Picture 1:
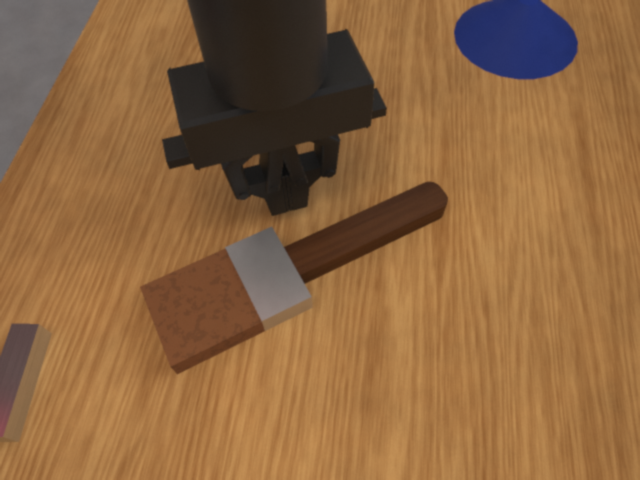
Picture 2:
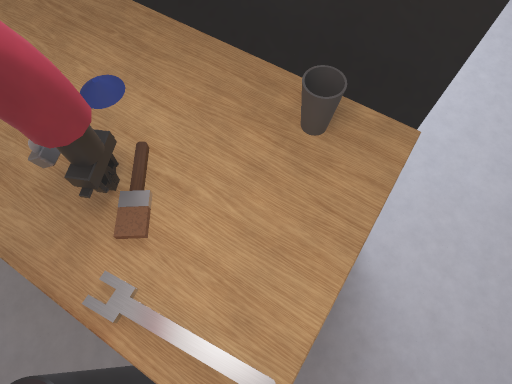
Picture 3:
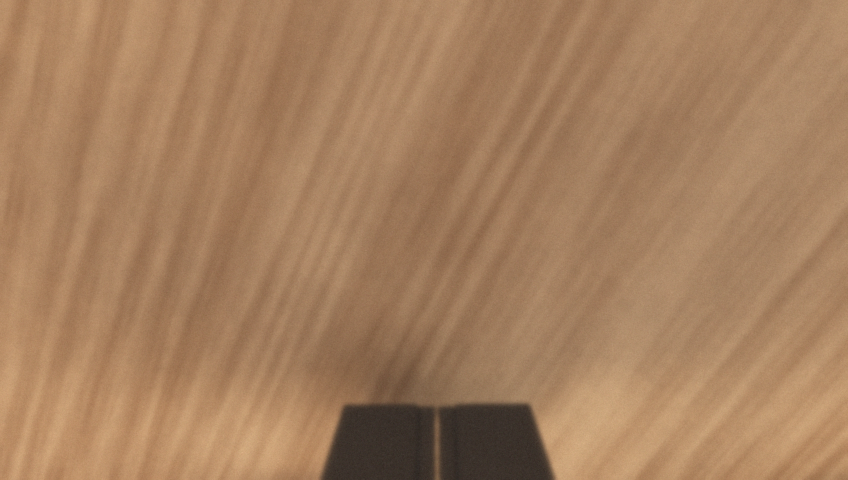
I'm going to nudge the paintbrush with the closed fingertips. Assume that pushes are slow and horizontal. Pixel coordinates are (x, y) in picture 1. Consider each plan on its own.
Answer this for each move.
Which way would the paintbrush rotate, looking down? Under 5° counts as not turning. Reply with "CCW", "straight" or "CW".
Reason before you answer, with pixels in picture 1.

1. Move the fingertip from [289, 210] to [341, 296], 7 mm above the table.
Center of mass: [283, 270]
Looking along the push, its line passes 19 mm left of the center of mass.
Pushing on the left turns it clockwise.
Answer: CW

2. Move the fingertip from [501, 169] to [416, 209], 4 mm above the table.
Center of mass: [283, 270]
The line of the push goes through the center of mass.
That leaves almost no lever to turn it.
Answer: straight

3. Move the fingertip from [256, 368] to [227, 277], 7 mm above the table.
Center of mass: [283, 270]
Looking along the push, its line passes 27 mm left of the center of mass.
Pushing on the left turns it clockwise.
Answer: CW

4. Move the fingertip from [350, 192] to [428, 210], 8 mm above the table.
Center of mass: [283, 270]
Looking along the push, its line passes 54 mm left of the center of mass.
Pushing on the left turns it clockwise.
Answer: CW

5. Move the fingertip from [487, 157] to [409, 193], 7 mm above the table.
Center of mass: [283, 270]
Looking along the push, its line passes 9 mm right of the center of mass.
The fingertip meets that side 35° from head-on, so it slides along it, and the force ends up near the center of mass.
Answer: straight

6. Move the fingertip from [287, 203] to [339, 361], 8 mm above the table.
Center of mass: [283, 270]
Looking along the push, its line passes 12 mm left of the center of mass.
Pushing on the left turns it clockwise.
Answer: CW

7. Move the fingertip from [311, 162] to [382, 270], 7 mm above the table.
Center of mass: [283, 270]
Looking along the push, its line passes 43 mm left of the center of mass.
Pushing on the left turns it clockwise.
Answer: CW

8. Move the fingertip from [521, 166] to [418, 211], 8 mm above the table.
Center of mass: [283, 270]
Looking along the push, its line passes 1 mm left of the center of mass.
That leaves almost no lever to turn it.
Answer: straight
